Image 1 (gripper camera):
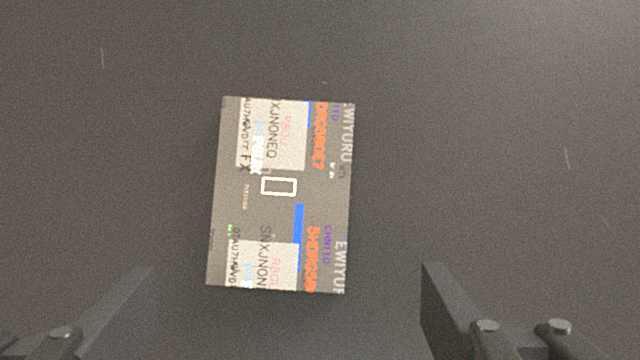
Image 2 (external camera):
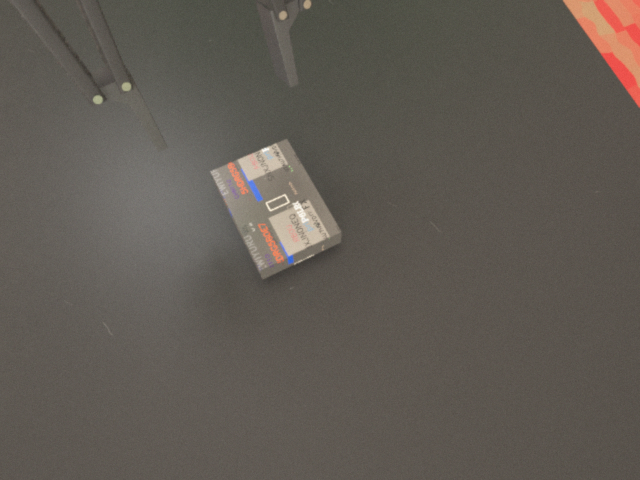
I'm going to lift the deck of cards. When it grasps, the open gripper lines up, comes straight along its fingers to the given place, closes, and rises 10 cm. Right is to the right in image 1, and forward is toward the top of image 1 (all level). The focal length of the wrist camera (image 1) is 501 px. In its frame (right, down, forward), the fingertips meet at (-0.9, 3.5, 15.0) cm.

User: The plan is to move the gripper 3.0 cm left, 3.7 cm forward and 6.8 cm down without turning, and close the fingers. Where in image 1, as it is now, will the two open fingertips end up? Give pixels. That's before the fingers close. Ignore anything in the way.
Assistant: (141, 195) and (319, 192)

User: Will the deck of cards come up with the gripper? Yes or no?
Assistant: No
